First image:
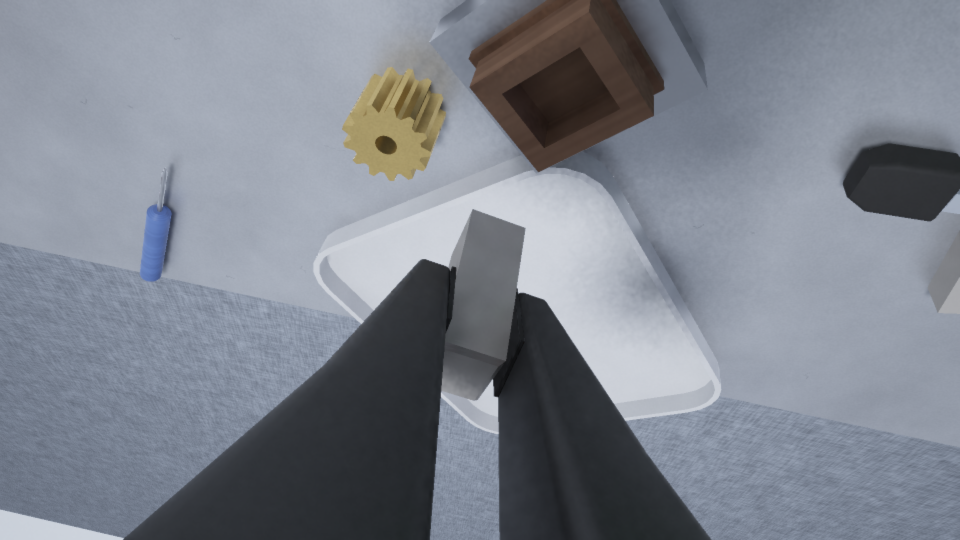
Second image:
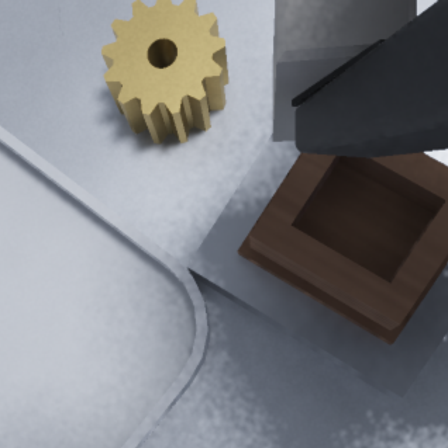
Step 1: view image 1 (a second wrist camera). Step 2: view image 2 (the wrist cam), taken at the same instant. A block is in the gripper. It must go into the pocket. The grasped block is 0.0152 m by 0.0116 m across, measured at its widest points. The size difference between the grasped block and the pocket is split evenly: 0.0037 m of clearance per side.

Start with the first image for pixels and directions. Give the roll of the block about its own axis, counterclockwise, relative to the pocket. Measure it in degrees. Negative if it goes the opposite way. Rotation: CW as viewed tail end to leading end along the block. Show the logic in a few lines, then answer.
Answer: Across its leading end, its midline runs from (466, 231) to (509, 246)
Matched to the pocket, that would run from (473, 224) to (501, 252)
So it's rolled about 33° counterclockwise
So: 33
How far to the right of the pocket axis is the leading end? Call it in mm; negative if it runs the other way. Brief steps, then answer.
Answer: Leading end at (487, 238), pocket at (560, 101)
Gap along the axis ≈ 42.7 mm
Pushed straight in, it lands at (516, 125)
Its miss has a component of 38.7 px left
Scale that way ≈ 3.94 px/mm
Offset = 38.7 / 3.94 = 9.8 mm
So: -9.8
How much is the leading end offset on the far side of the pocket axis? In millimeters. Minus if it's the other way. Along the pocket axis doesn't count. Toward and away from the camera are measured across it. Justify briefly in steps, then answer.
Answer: The first image: leading end at (487, 238), pocket at (560, 101)
The second image: leading end at (323, 102), pocket at (367, 212)
Let g be the gap along the axis, d the offset away from the first image's camera, and s the offset to the right in the first image
s ≈ -9.8 mm
In the first image it looks 30.0 mm out along the axis: 0.53 g + 0.85 d + 0.05 s = 30.0
In the second image it looks 11.9 mm out along the axis: 0.25 g - 0.63 d - 0.74 s = 11.9
Solving: g = 42.4 mm, d = 9.4 mm
So: 9.4
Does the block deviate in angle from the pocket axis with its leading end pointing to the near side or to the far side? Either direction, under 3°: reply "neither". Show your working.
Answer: Leading end at (487, 238)
30 mm back along its center line: (464, 355)
If it were straight, that would be at (459, 353)
The difference has a component of 0.5 px to the far side
At about 3.06 px/mm, that's 0.5 / 3.06 = 0.2 mm
Its tail end leans asin(0.2 / 30) = 0° that way
So: neither
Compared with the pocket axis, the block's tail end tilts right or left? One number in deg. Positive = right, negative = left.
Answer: 2
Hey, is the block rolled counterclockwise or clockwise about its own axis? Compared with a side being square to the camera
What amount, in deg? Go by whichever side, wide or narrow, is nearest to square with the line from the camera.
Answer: clockwise, 11°
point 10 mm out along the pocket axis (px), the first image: (556, 124)
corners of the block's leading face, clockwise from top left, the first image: (476, 210), (520, 226), (498, 265), (457, 250)
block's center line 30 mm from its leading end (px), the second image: (342, 19)
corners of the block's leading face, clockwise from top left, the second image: (278, 74), (369, 67), (369, 131), (278, 137)
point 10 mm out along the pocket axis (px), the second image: (373, 200)
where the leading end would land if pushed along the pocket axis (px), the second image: (308, 178)
